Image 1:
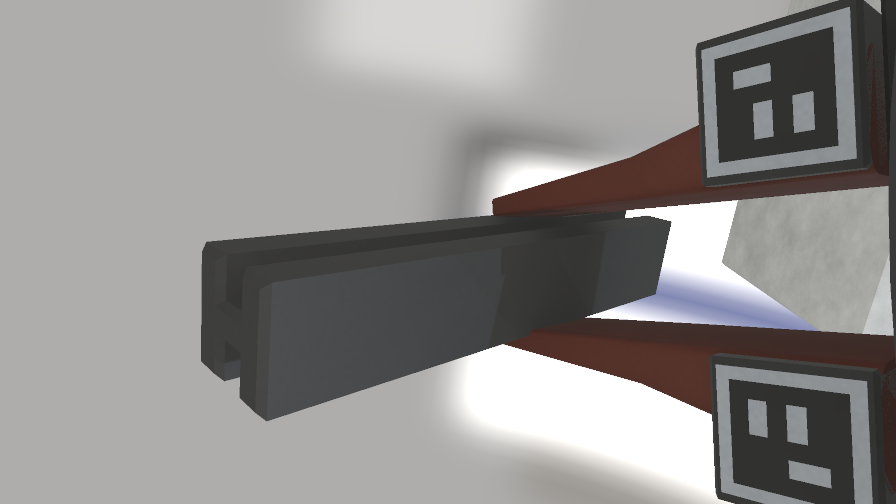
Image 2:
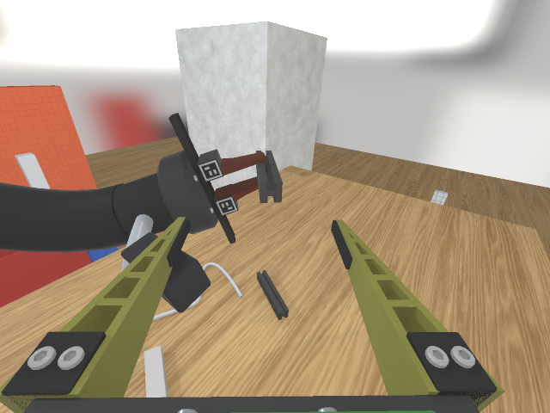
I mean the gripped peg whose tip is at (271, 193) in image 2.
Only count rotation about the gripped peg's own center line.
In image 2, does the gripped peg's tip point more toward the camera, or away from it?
Toward
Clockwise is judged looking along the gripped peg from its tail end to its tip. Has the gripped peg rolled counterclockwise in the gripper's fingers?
Yes
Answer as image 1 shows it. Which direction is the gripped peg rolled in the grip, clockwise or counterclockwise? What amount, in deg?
18° clockwise
